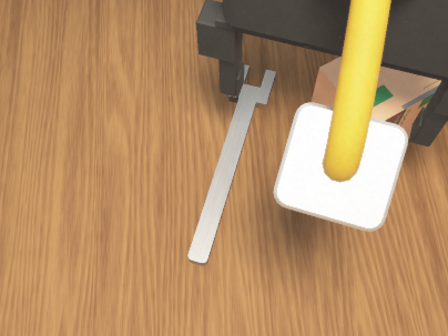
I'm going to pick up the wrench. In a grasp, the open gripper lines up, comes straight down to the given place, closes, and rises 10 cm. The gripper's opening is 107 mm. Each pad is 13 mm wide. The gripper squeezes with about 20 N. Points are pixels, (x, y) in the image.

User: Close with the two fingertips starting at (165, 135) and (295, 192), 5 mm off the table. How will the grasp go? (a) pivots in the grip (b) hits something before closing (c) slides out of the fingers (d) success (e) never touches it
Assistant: d
